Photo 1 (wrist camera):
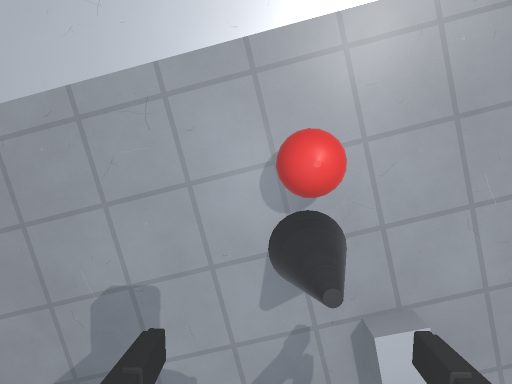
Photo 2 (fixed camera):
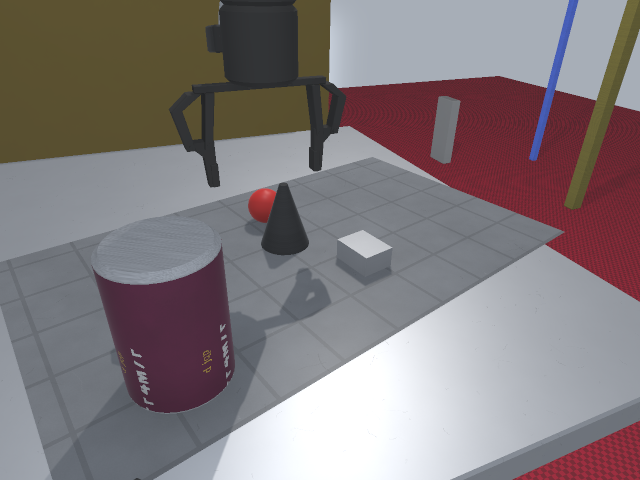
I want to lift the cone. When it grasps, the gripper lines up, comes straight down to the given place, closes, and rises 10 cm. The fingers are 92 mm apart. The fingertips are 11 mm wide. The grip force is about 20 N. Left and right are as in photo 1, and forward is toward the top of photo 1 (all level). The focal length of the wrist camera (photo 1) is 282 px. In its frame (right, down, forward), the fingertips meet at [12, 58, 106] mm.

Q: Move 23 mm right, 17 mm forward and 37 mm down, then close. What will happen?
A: It's held firmly, and lifts cleanly.
